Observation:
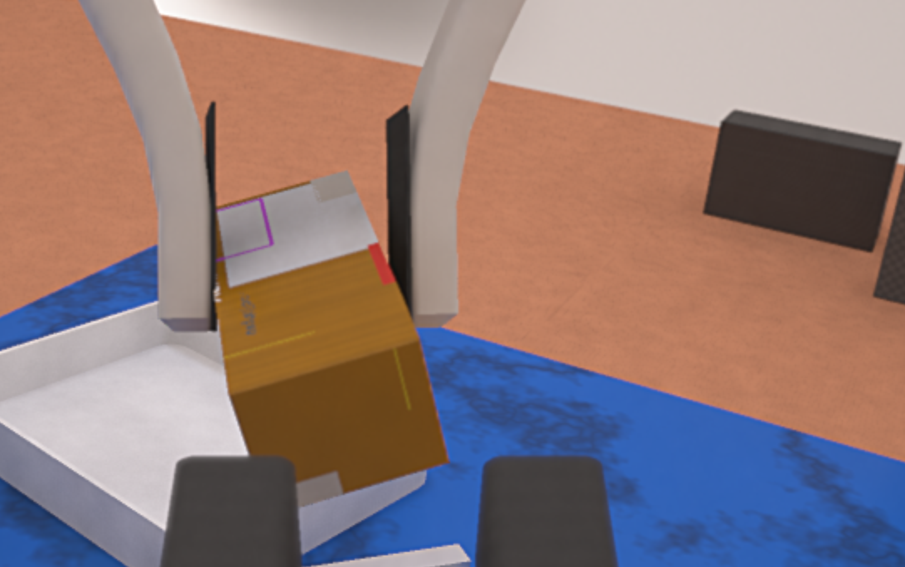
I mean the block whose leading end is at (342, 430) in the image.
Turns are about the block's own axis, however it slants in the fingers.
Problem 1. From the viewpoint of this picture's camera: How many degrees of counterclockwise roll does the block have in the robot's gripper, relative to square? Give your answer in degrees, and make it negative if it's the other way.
17
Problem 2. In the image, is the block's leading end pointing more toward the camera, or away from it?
toward
